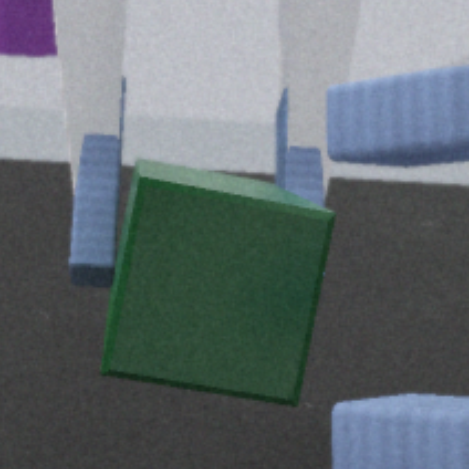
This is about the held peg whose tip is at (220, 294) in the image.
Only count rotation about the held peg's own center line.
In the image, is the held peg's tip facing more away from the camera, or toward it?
toward

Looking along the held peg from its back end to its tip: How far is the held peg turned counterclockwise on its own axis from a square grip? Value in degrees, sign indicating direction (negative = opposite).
8

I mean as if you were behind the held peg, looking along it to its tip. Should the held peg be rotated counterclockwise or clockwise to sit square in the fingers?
clockwise

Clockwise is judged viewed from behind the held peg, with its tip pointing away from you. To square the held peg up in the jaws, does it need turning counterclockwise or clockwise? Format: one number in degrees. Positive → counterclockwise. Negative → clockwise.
-8
